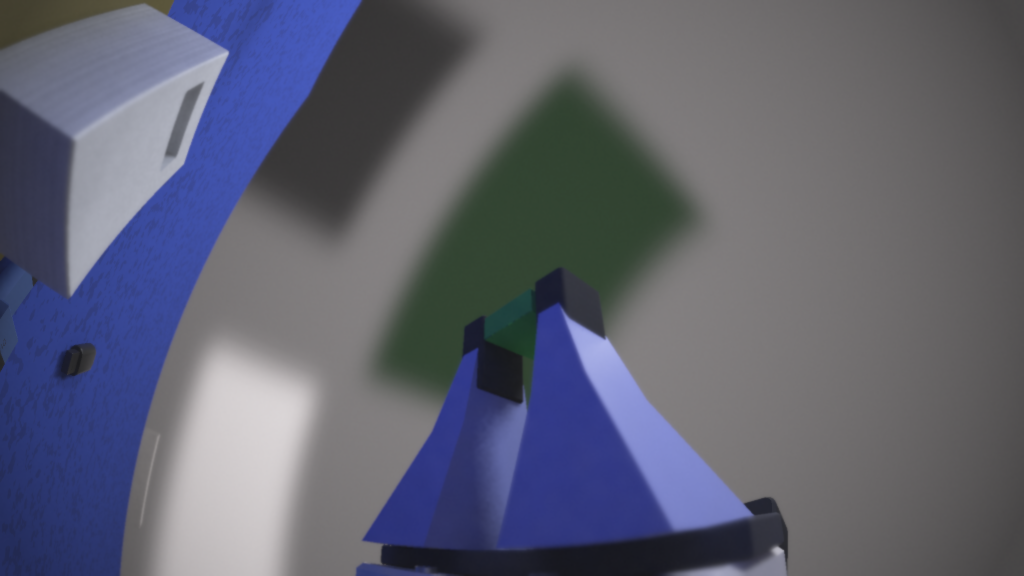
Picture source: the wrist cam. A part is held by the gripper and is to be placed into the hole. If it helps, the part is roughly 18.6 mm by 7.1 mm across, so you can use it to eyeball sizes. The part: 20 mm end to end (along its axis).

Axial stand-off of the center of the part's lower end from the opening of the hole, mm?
89.0 mm
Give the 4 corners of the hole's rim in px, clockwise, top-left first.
x=186, y=91, x=205, y=80, x=176, y=156, x=159, y=172
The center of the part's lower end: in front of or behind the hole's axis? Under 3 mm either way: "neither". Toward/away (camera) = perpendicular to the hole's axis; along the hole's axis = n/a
neither
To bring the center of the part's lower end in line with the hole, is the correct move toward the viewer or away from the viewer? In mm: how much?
0.6 mm toward
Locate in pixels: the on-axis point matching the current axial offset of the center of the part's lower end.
x=508, y=312
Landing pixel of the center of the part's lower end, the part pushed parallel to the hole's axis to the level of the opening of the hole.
x=178, y=131
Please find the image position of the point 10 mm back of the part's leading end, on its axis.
x=533, y=328
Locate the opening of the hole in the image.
x=180, y=126
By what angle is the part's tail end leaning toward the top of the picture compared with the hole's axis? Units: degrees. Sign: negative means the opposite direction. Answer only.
1.9
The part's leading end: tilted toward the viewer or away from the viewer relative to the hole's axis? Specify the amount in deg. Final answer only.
1.3° away
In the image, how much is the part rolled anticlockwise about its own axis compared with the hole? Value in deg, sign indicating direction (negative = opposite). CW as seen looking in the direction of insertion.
13.6
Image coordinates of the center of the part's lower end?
x=506, y=314
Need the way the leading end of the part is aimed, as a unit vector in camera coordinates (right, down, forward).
[-0.75, -0.40, -0.53]
